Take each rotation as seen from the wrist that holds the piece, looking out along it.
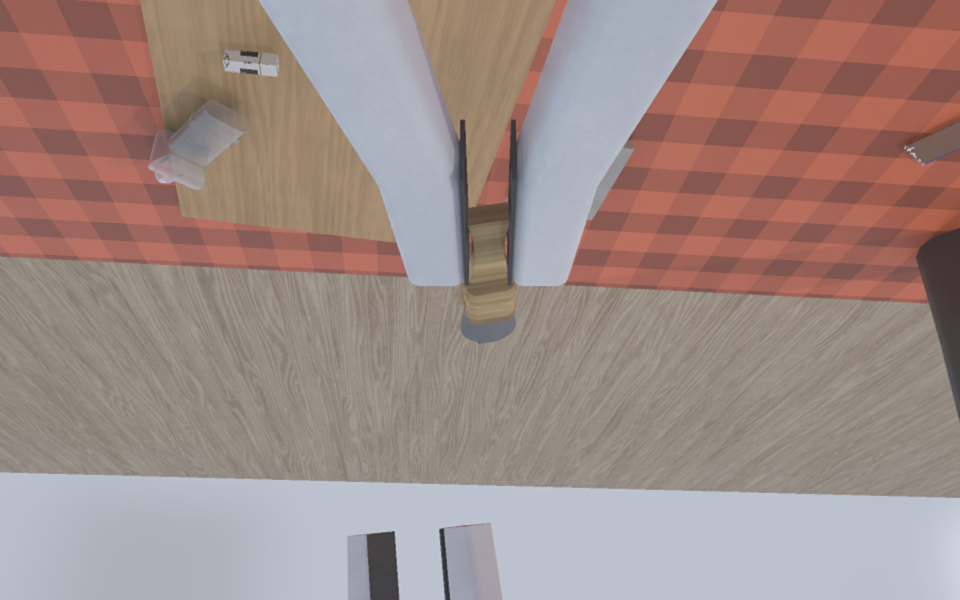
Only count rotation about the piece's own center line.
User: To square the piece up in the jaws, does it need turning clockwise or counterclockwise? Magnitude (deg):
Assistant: Clockwise, 10 degrees
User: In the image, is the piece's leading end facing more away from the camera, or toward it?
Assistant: Away
